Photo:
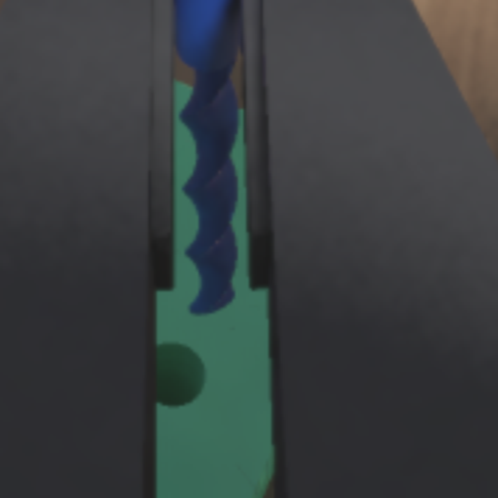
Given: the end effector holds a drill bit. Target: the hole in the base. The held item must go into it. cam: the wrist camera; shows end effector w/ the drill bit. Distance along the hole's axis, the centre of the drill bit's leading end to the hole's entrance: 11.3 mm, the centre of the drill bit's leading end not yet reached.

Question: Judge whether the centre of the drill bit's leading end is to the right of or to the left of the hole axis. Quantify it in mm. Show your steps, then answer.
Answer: Bottom at (211, 301), hole at (172, 374)
Gap along the axis ≈ 11.3 mm
Pushed straight in, it lands at (192, 381)
Its miss has a component of 20.7 px to the right
Scale that way ≈ 15.06 px/mm
Offset = 20.7 / 15.06 = 1.4 mm
Answer: Right, 1.4 mm
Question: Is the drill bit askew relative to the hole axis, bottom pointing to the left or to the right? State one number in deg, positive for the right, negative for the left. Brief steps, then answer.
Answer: Bottom at (211, 301)
30 mm back along its center line: (207, 32)
If it were straight, that would be at (283, 10)
The difference has a component of 68.3 px to the left
At about 20.95 px/mm, that's 68.3 / 20.95 = 3.3 mm
Its back end leans asin(3.3 / 30) = 6° that way, so its bottom points to the right
Answer: +6
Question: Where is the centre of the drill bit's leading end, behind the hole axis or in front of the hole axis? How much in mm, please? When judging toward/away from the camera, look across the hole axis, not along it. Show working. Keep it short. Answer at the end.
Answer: Bottom at (211, 301), hole at (172, 374)
Gap along the axis ≈ 11.3 mm
Pushed straight in, it lands at (192, 381)
Its miss has a component of 1.9 px toward the viewer
Scale that way ≈ 14.37 px/mm
Offset = 1.9 / 14.37 = 0.1 mm
Answer: In front, 0.1 mm
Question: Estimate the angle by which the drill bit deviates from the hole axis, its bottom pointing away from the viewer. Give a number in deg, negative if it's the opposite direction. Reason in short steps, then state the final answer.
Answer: If it were straight, the drill bit would be seen about 28° from end-on
It's seen about 24° from end-on
Its back end leans 28 - 24 = 4° toward the viewer, so its bottom points away from the viewer
Answer: +4
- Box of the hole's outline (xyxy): [139, 342, 205, 406]
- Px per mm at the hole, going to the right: 15.0
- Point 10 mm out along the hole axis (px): (188, 304)
